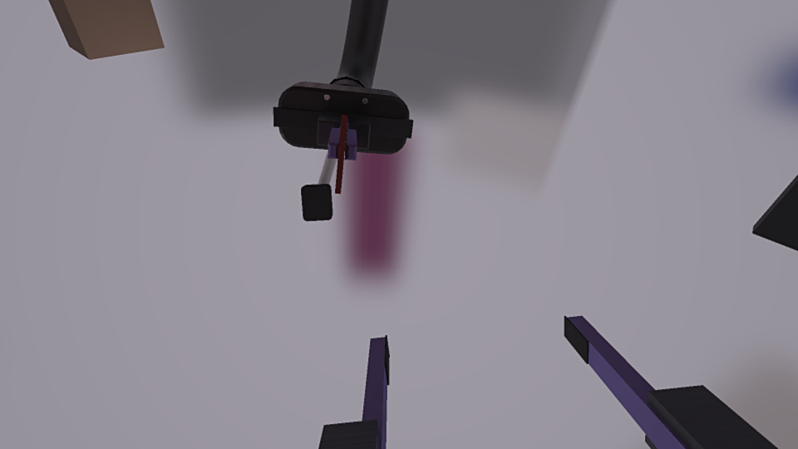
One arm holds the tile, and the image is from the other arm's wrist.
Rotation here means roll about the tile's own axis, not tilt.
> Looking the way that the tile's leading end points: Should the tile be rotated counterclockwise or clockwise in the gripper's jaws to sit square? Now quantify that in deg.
Clockwise, 2.2°

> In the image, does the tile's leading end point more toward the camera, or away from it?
Toward
